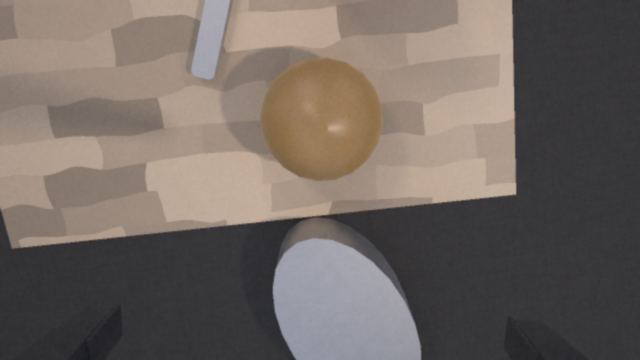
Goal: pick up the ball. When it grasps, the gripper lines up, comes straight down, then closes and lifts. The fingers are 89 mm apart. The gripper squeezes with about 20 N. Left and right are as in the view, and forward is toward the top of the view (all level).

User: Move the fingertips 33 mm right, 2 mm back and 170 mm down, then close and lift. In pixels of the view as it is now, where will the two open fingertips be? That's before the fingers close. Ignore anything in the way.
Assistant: [298, 169] and [454, 174]

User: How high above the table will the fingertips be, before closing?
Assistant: 30 mm

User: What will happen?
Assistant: A finger hits the ball on the way in.

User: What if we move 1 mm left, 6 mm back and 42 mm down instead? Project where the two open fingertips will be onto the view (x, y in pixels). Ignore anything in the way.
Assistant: [172, 267] and [451, 276]

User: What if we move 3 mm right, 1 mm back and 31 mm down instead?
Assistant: [174, 268] and [476, 278]

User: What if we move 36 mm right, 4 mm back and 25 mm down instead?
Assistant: [285, 286] and [598, 295]

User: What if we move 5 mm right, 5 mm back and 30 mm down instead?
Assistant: [182, 283] and [484, 292]

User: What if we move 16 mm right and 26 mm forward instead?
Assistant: [181, 210] and [587, 223]

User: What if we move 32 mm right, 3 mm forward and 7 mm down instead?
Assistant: [261, 293] and [624, 305]

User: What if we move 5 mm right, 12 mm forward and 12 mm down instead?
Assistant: [155, 250] and [511, 262]
